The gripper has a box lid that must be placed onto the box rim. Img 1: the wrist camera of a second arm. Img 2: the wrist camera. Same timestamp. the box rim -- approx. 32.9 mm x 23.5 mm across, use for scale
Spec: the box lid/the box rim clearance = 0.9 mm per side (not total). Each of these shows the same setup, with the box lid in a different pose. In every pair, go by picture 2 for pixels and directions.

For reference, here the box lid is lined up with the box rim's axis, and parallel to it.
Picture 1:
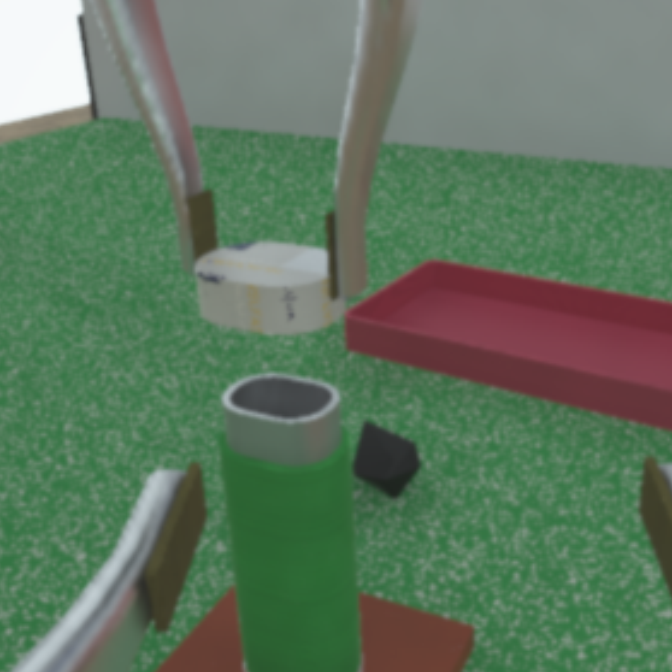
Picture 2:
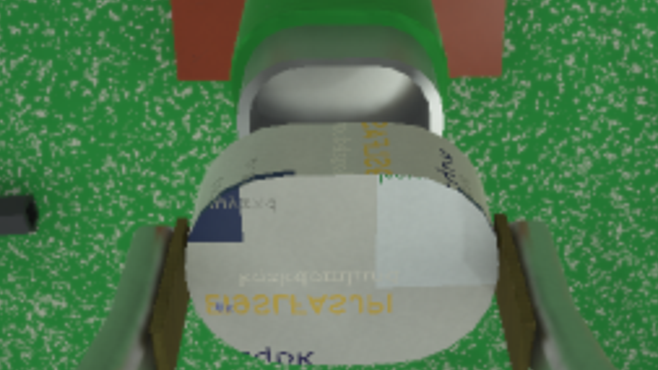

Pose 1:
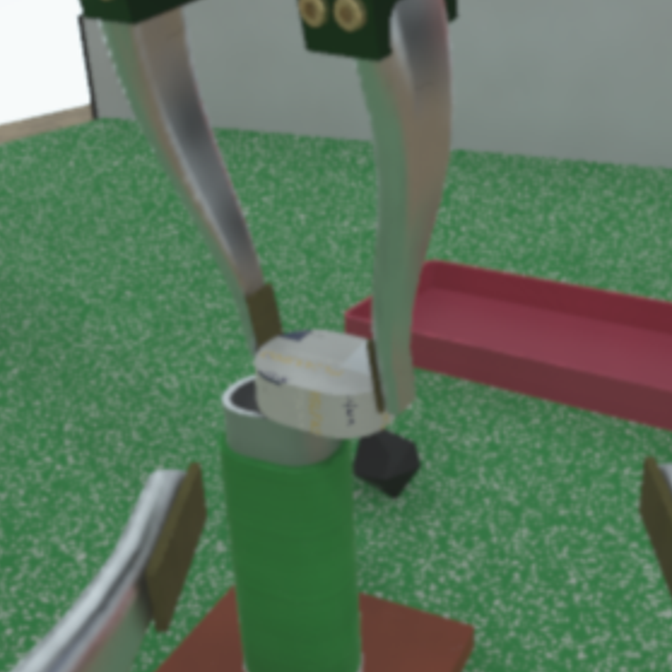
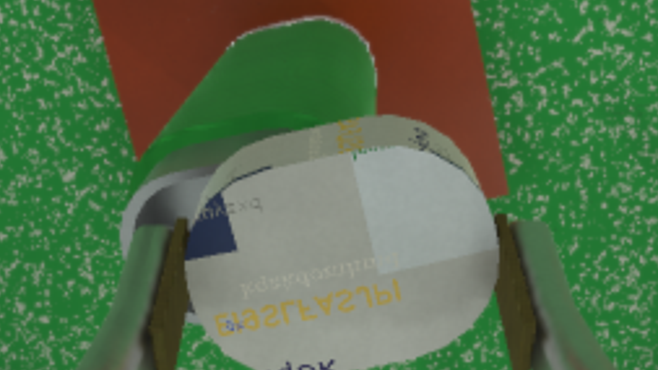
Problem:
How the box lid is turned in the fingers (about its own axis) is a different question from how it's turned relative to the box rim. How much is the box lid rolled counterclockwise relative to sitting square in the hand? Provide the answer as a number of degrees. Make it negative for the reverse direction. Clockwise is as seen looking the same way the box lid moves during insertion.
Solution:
12

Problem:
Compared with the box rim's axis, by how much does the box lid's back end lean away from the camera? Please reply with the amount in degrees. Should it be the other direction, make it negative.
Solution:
1

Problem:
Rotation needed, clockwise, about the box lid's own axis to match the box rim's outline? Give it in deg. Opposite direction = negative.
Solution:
0

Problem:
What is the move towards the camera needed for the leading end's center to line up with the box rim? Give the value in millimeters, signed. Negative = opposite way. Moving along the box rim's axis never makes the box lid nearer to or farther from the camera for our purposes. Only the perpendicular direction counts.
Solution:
-7.0

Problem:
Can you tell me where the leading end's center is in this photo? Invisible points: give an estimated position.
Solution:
(340, 227)

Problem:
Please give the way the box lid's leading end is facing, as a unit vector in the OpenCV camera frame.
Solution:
[-0.01, -0.22, 0.98]

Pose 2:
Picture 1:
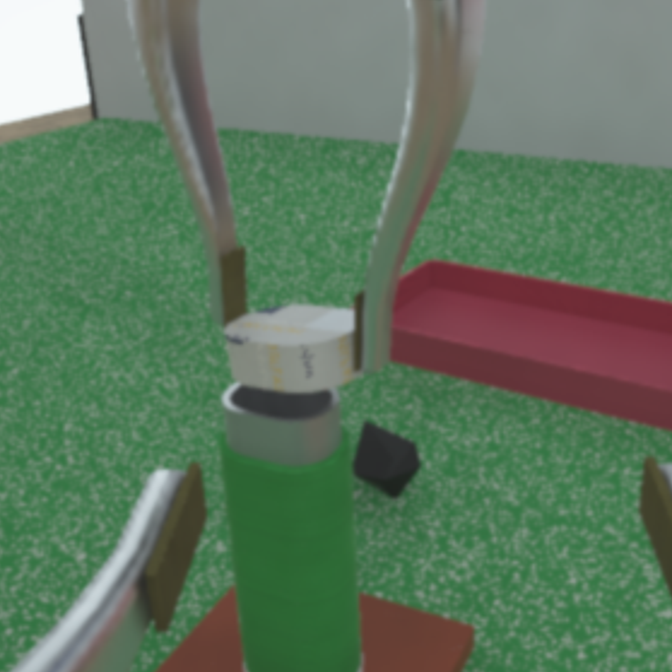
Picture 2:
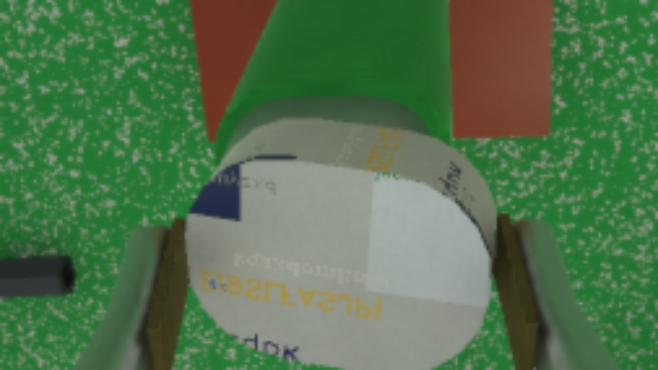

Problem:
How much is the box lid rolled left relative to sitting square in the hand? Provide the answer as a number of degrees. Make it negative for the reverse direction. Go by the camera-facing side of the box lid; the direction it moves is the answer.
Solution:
-4

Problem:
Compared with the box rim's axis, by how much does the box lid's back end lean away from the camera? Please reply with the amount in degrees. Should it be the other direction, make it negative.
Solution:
-1

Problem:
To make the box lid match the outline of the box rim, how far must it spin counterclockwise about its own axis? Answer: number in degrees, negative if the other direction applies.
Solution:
6

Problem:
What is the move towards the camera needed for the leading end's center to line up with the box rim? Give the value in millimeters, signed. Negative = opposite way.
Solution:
-3.9

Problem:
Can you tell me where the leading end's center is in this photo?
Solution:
(353, 222)

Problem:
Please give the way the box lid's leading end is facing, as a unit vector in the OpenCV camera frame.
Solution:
[0.21, -0.32, 0.92]

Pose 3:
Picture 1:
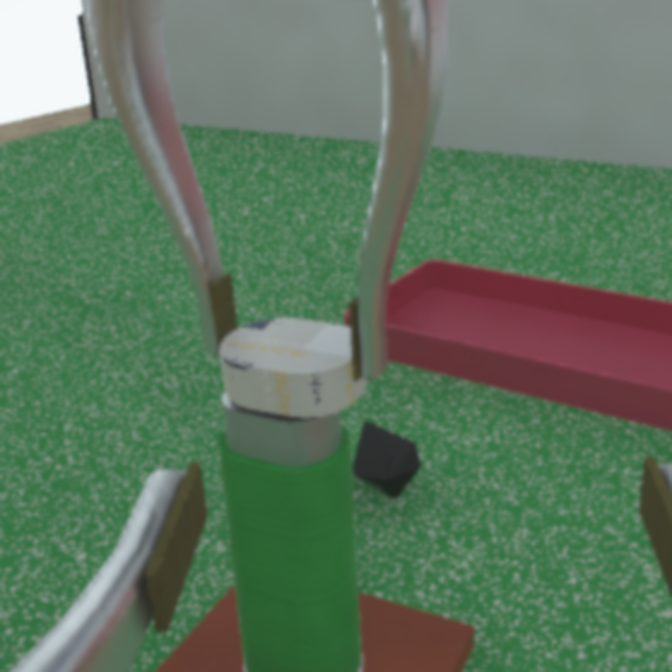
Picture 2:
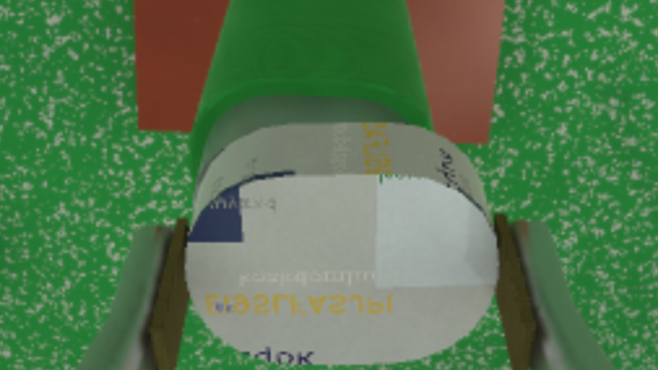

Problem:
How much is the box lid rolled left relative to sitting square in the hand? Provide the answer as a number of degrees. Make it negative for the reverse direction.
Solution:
0

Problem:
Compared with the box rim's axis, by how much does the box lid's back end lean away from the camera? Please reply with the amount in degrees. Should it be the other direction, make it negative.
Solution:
2

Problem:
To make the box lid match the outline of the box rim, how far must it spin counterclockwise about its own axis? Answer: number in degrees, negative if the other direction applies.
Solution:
-4

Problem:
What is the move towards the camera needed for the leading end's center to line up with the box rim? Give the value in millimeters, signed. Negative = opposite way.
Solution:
-1.4

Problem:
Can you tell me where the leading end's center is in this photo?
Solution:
(341, 218)

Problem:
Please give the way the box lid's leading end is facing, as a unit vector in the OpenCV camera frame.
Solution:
[0.00, -0.40, 0.92]

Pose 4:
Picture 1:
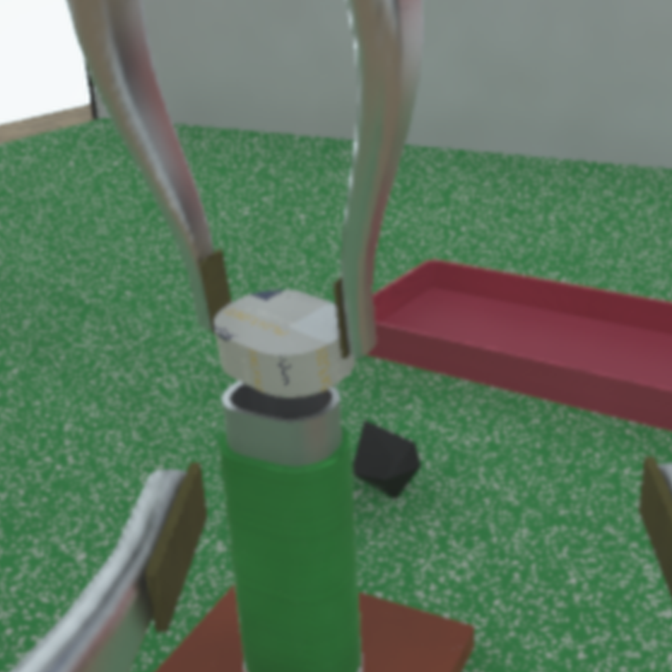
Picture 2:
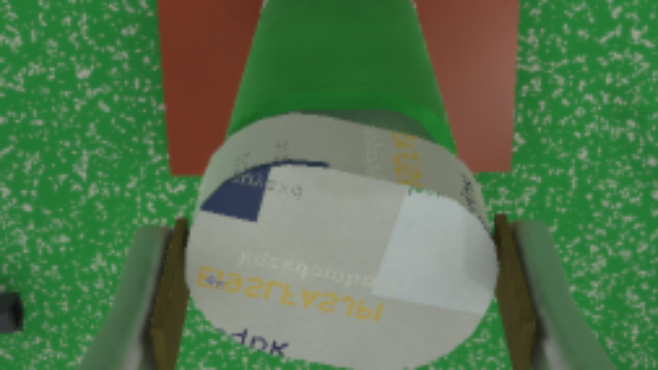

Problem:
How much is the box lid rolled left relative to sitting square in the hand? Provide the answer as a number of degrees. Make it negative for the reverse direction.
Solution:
-15

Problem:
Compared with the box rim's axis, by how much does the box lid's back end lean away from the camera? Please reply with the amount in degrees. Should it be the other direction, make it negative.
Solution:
6

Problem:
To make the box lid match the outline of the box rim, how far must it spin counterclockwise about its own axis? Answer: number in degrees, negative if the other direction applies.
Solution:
15

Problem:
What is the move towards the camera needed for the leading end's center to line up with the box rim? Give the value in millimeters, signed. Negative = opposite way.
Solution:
-4.6

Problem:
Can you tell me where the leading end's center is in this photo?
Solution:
(341, 218)

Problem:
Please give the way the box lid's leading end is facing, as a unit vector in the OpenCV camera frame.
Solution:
[0.00, -0.40, 0.92]
